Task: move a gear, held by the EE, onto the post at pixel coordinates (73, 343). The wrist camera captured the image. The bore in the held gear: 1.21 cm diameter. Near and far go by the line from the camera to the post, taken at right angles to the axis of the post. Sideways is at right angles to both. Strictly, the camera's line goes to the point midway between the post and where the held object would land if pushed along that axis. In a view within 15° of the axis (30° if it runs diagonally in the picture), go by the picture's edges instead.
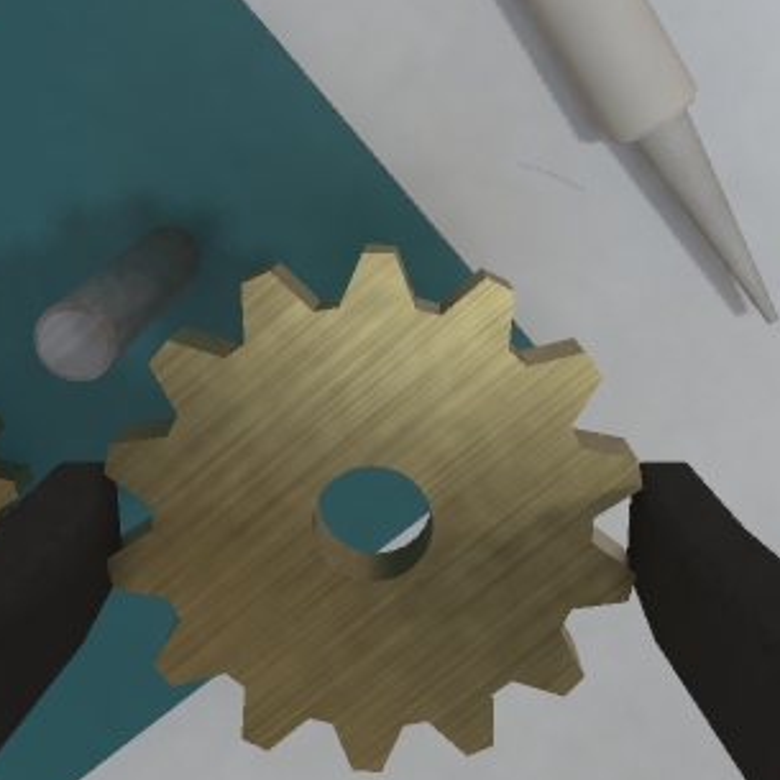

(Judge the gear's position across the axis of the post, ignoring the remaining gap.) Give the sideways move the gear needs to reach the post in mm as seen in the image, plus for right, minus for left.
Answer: -39.9 mm
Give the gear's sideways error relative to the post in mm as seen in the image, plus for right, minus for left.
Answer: +39.9 mm
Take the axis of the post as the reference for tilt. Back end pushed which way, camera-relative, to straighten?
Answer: Away from the camera.
